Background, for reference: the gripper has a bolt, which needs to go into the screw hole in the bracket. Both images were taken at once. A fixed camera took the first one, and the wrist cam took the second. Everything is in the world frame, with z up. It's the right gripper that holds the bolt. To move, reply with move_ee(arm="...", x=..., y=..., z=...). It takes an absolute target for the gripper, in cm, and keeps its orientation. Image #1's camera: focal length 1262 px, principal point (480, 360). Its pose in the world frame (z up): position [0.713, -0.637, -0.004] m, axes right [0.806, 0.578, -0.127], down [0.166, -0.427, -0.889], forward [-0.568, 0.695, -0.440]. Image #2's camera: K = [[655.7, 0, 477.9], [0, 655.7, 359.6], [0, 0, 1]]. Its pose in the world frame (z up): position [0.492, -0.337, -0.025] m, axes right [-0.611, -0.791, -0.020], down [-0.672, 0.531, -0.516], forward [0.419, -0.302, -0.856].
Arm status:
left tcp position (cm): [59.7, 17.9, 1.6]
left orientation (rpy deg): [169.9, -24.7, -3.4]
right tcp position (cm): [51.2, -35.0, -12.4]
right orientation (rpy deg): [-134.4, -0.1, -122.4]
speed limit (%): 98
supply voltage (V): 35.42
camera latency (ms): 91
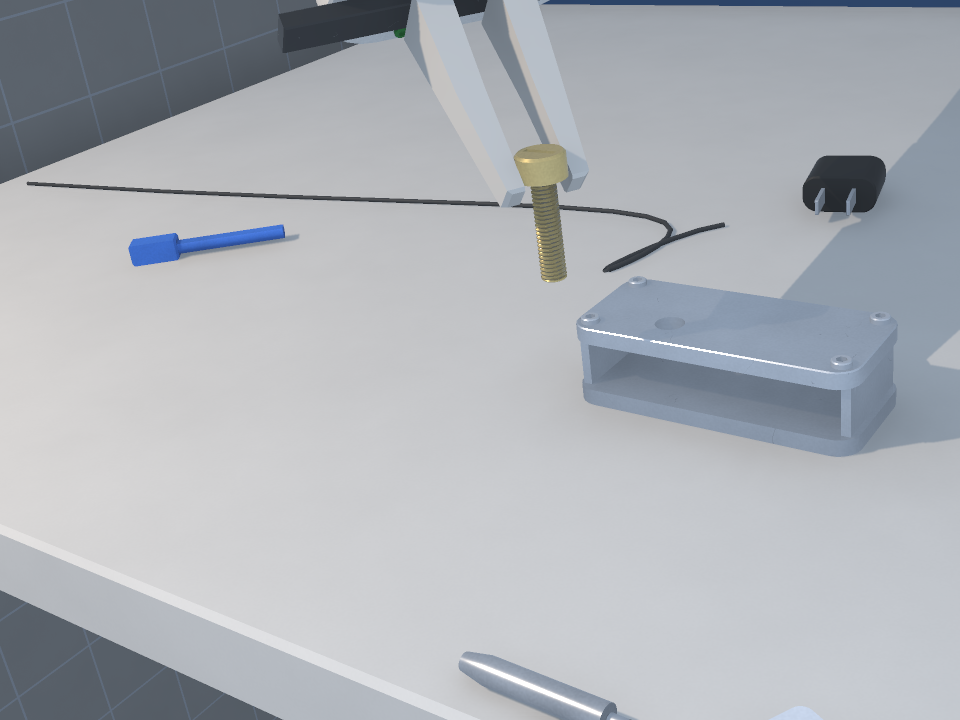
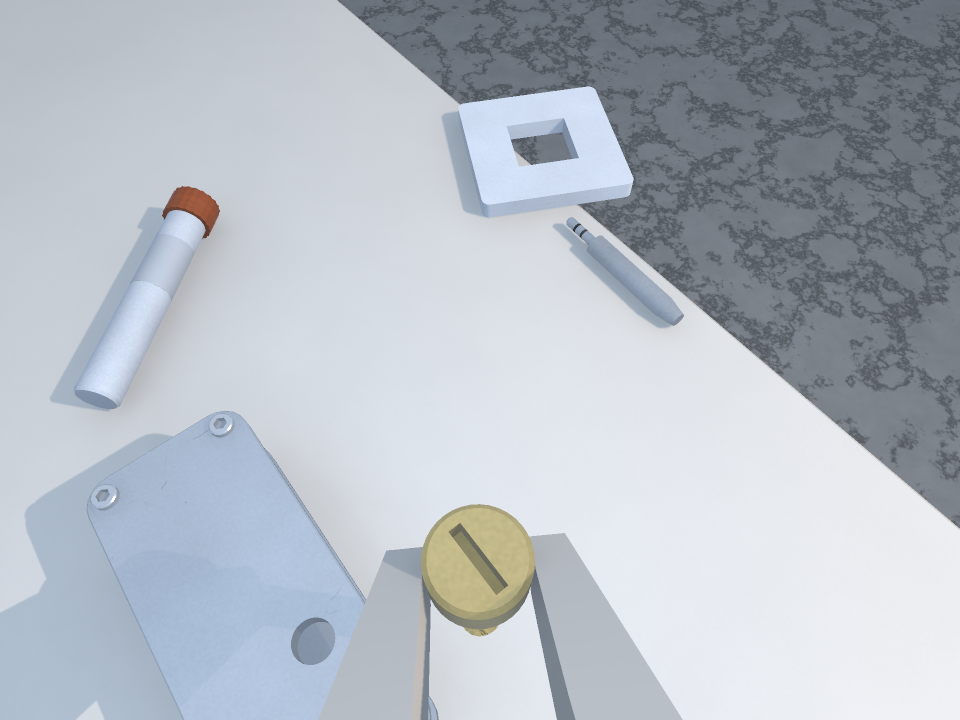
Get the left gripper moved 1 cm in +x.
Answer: move_ee(arm="left", x=60.7, y=17.9, z=1.6)

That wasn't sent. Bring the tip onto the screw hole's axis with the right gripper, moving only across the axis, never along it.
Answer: move_ee(arm="right", x=53.4, y=-32.0, z=-12.4)
